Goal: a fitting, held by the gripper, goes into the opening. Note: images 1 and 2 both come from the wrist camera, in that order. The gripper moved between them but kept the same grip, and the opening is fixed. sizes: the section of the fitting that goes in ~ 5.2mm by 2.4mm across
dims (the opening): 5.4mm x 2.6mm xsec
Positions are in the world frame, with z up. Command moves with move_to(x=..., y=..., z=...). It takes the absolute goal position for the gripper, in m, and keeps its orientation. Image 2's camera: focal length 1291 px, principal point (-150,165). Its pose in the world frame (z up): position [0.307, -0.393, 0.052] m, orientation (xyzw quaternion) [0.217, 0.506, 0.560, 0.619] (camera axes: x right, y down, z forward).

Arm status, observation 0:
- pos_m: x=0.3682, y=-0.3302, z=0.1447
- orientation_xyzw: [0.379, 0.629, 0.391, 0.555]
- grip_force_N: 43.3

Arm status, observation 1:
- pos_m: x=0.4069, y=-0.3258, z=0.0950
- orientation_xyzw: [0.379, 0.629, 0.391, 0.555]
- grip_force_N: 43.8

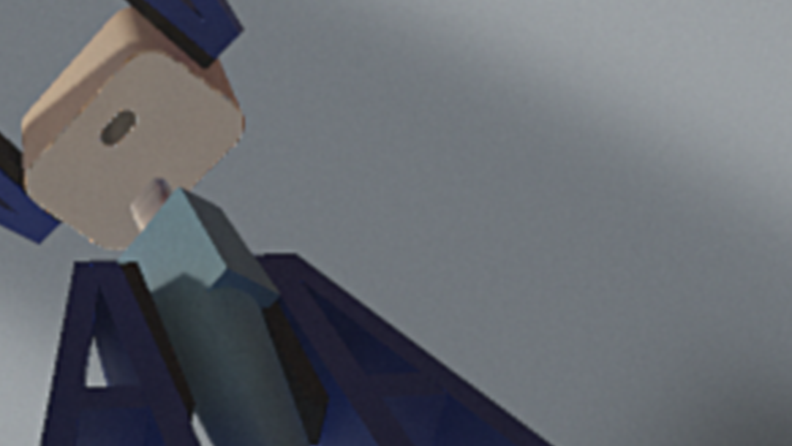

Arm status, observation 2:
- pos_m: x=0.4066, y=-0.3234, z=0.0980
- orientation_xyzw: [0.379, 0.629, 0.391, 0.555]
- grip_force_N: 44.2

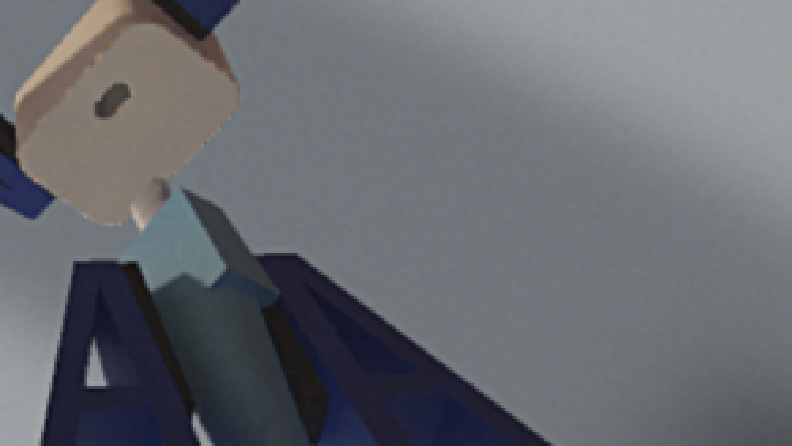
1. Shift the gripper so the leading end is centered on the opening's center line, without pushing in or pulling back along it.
move_to(x=0.4071, y=-0.3253, z=0.0983)
